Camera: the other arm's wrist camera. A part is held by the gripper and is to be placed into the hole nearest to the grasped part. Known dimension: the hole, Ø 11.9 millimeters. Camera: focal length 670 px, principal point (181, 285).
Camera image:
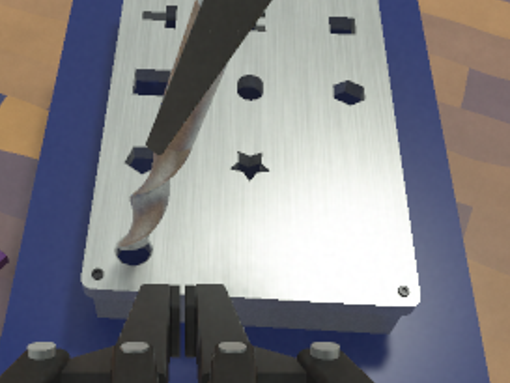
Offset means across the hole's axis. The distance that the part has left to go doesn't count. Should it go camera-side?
No.

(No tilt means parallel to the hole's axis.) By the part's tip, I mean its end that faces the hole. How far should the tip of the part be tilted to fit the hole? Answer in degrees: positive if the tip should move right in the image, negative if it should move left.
+14°

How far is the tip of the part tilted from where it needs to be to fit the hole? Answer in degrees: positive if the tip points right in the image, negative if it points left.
-14°

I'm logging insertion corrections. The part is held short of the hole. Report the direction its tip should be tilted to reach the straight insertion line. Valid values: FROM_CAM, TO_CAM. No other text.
TO_CAM
